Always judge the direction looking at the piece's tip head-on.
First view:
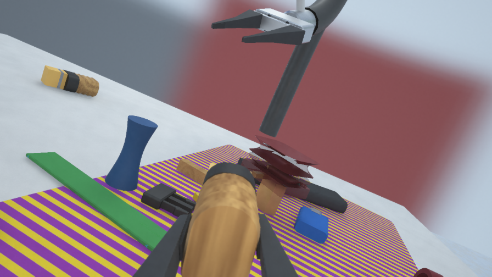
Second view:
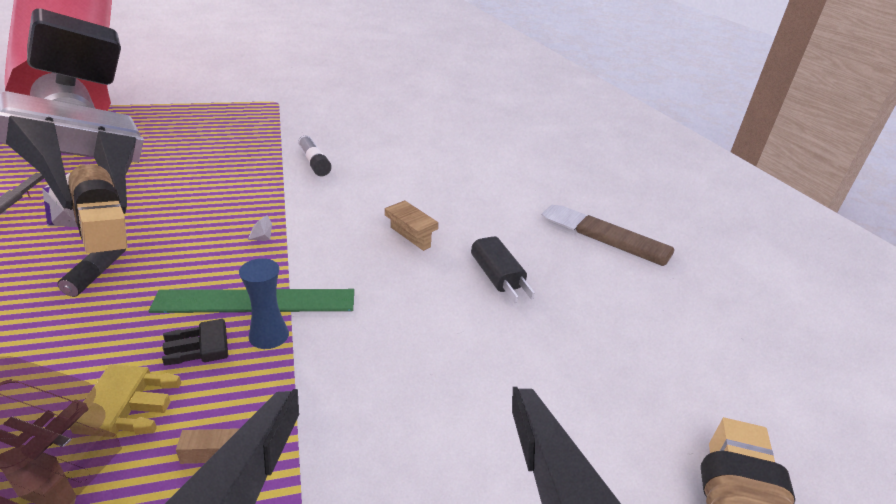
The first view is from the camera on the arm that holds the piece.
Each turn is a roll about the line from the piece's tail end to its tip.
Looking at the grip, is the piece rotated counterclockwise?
Yes
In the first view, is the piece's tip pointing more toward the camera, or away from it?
Away
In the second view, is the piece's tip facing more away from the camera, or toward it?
Toward
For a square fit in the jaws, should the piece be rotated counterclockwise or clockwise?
Clockwise
